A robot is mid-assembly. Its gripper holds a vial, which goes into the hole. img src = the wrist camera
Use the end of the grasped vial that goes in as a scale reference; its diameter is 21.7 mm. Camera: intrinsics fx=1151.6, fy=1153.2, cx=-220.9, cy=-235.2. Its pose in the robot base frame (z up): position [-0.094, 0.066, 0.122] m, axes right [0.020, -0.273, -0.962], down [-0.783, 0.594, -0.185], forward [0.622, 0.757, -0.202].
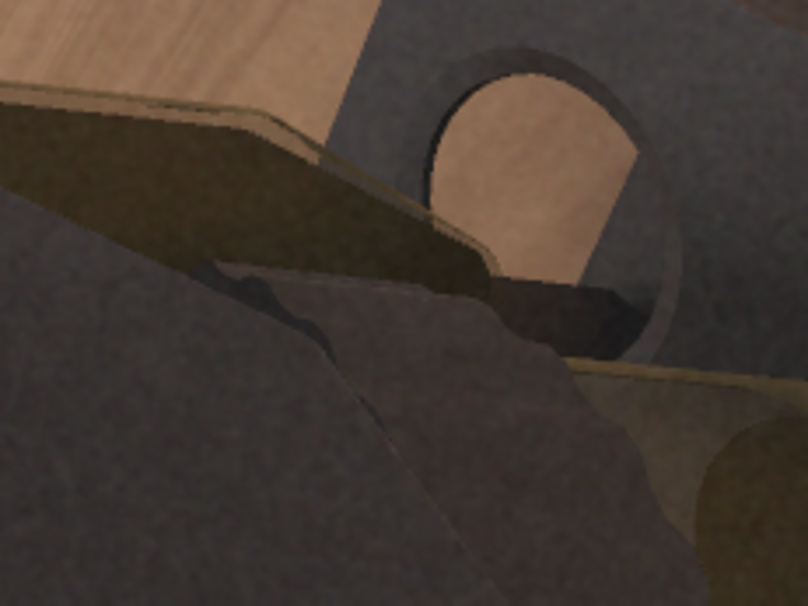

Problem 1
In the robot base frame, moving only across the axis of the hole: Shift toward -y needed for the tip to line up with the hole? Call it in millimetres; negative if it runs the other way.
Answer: 1.2

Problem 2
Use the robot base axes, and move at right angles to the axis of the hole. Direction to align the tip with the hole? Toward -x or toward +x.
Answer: +x

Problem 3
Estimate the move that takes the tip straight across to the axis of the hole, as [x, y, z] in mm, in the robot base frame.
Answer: [4.9, -1.2, 0.0]

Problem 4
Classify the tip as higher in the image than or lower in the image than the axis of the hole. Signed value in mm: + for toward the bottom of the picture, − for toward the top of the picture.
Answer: 5.0

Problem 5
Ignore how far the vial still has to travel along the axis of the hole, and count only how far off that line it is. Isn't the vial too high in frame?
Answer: No

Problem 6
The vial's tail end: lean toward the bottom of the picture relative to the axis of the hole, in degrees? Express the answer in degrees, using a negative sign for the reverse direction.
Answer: 1

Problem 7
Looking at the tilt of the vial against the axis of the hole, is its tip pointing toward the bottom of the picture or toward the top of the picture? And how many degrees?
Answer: up, 1°

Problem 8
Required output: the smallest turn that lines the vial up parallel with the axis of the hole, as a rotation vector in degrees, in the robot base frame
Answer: [3, 0, 0]

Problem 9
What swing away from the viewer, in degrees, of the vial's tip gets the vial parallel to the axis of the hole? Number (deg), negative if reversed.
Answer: 2

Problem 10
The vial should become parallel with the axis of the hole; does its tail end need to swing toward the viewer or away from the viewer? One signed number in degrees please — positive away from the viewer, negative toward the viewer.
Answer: -2
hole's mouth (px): [519, 215]
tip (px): [476, 277]
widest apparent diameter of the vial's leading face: 78 px
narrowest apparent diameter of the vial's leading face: 51 px
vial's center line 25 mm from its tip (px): [182, 252]
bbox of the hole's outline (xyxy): [412, 72, 653, 373]
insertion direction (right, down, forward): [0.96, 0.19, 0.20]
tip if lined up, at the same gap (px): [465, 208]
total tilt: 3°
